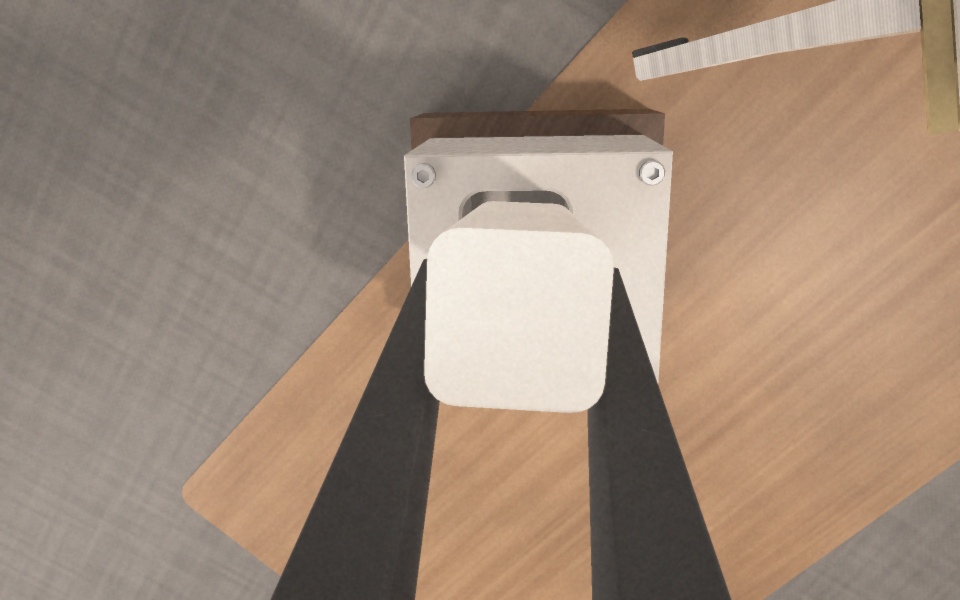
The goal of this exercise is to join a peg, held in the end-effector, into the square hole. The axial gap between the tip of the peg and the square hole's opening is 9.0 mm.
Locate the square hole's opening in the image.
(515, 244)

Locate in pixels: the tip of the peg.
(521, 251)

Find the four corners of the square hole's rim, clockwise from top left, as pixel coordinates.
(461, 192), (570, 190), (568, 295), (464, 295)

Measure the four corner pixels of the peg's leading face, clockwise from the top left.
(474, 200), (573, 204), (567, 302), (471, 297)

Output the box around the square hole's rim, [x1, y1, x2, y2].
[461, 190, 570, 295]

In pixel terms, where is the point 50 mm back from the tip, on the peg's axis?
(519, 279)

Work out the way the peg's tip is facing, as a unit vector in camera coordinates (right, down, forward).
[0.07, -0.18, 0.98]

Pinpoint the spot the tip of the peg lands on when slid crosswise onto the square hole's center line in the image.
(514, 252)

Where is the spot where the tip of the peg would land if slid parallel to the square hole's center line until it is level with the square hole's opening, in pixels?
(521, 243)

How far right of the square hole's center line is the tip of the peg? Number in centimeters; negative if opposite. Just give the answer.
0.18

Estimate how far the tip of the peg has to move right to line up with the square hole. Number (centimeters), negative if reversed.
-0.18

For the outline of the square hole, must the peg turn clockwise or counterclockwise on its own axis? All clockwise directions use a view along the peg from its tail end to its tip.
counterclockwise

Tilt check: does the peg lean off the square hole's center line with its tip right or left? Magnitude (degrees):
left, 0.3°

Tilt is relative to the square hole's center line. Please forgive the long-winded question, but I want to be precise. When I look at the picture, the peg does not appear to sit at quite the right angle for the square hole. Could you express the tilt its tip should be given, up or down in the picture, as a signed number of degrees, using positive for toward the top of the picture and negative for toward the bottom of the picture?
+7.7°

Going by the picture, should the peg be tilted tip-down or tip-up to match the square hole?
tip-up
